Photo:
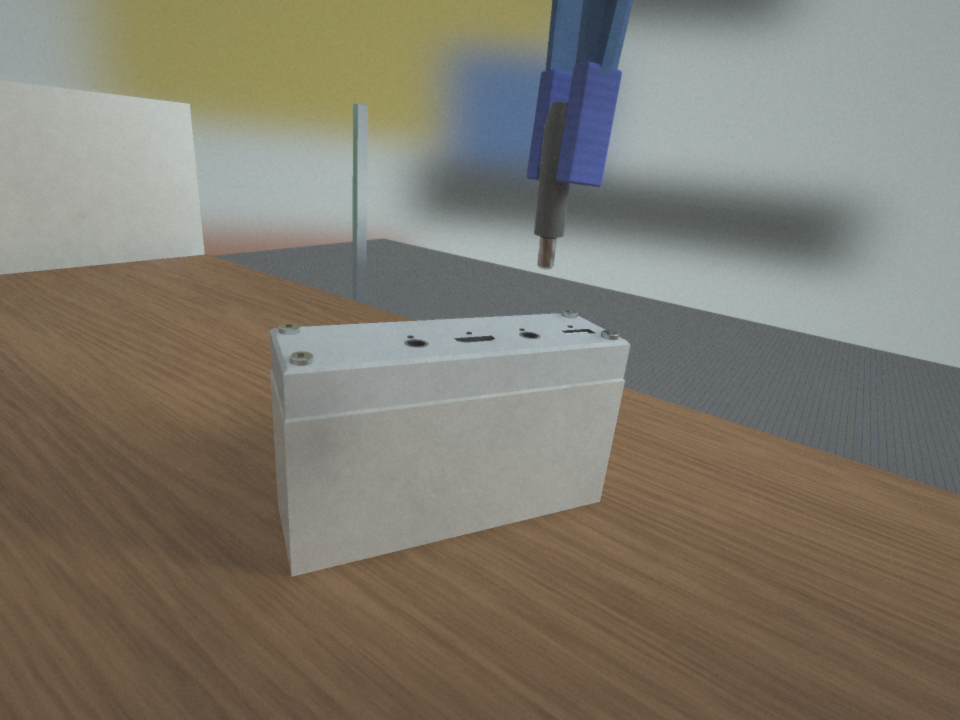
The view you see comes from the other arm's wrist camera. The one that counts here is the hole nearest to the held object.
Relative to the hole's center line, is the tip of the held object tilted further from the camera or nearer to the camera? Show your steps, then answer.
If it were straight, the held object would be seen about 79° from end-on
It's seen about 75° from end-on
Its top leans 79 - 75 = 4° nearer to the camera, so its tip points further from the camera
Final answer: Further

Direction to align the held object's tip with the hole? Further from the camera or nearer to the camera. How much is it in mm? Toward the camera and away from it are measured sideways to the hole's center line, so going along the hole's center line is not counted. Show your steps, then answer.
Tip at (545, 267), hole at (529, 335)
Gap along the axis ≈ 24.8 mm
Pushed straight in, it lands at (535, 338)
Its miss has a component of 2.1 px nearer to the camera
Scale that way ≈ 0.89 px/mm
Offset = 2.1 / 0.89 = 2.4 mm
Final answer: Further, 2.4 mm

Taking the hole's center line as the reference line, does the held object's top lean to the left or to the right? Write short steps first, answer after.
Tip at (545, 267)
30 mm back along its center line: (555, 172)
If it were straight, that would be at (558, 172)
The difference has a component of 2.7 px to the left
At about 3.24 px/mm, that's 2.7 / 3.24 = 0.8 mm
Its top leans asin(0.8 / 30) = 2° that way, so its tip points to the right
Final answer: Left

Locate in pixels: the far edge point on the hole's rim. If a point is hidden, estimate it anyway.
(530, 332)

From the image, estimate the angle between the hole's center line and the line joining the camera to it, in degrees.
72 degrees

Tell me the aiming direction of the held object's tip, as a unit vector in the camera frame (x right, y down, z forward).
[-0.05, 0.91, 0.42]
